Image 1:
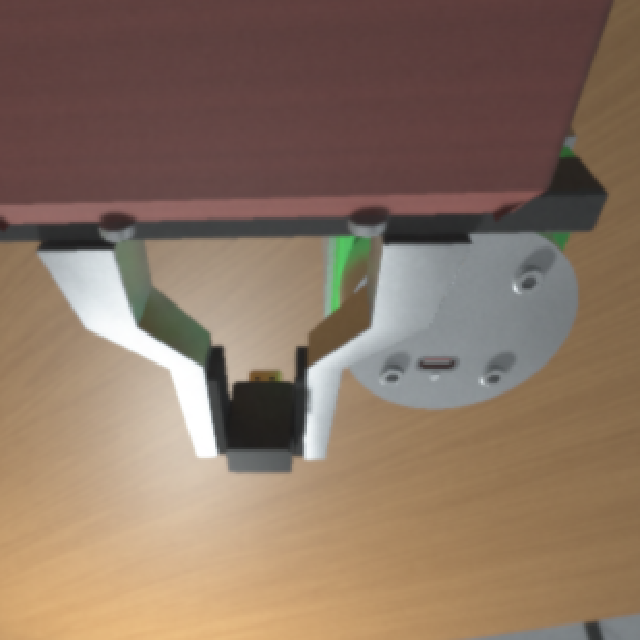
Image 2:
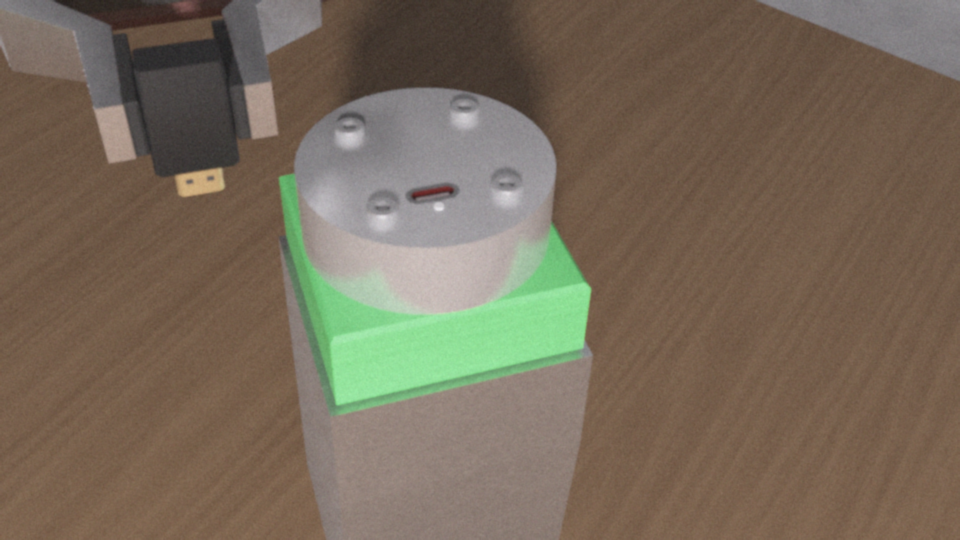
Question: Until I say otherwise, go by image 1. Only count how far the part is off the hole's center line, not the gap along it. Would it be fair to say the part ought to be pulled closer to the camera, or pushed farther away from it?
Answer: pushed
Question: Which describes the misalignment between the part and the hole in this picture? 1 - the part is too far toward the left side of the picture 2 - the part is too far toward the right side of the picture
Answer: 1
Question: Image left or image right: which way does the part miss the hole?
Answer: Image left
